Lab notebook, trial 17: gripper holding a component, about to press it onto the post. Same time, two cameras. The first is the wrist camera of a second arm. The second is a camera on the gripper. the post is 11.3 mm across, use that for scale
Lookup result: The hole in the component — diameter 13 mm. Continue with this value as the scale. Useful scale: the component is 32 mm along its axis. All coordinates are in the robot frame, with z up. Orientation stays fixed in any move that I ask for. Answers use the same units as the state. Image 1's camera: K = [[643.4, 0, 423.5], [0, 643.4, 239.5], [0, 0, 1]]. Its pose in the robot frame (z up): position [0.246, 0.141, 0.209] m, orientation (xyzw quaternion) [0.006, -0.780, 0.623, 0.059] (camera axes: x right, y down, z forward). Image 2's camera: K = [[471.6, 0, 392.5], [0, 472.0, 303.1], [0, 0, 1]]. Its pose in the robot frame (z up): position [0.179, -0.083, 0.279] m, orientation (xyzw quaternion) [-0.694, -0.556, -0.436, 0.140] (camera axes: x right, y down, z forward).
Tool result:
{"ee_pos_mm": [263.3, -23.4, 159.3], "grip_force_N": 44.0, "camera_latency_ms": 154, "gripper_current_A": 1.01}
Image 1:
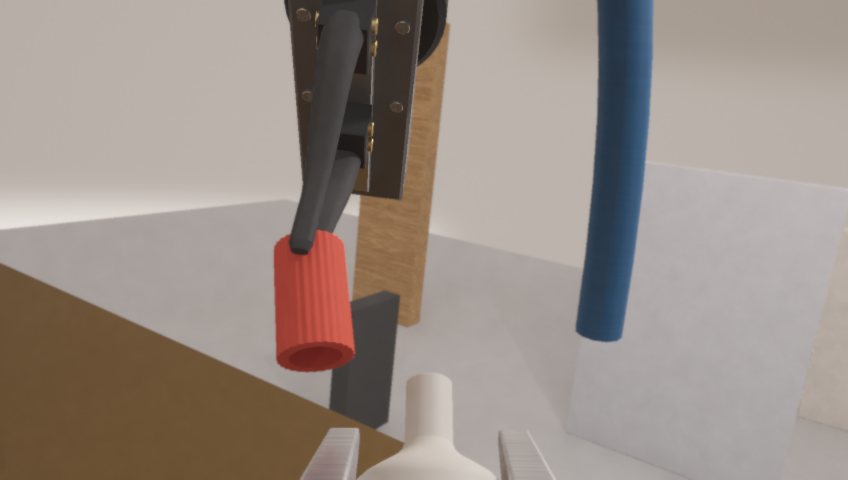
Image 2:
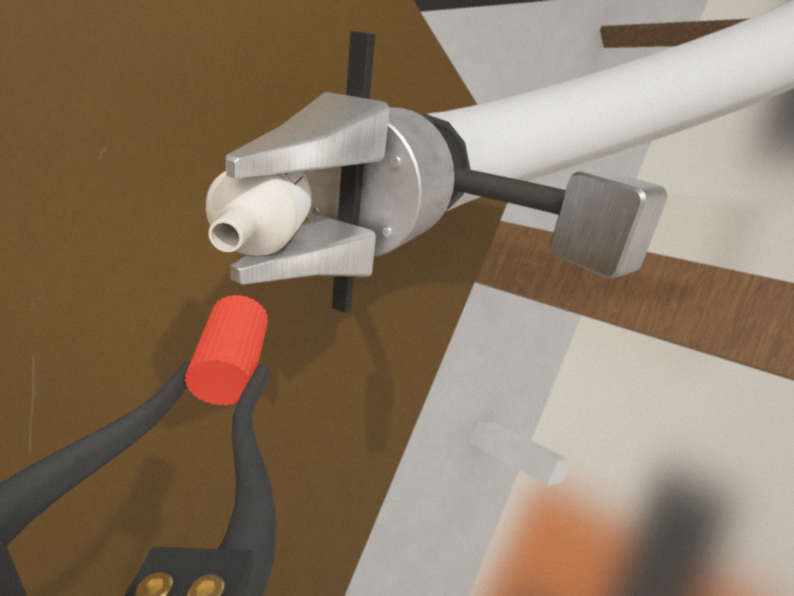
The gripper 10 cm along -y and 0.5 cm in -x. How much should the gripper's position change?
[-5.0, -100.0, 0.0]

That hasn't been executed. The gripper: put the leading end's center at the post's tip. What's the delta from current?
[-28.3, 1.8, -4.0]
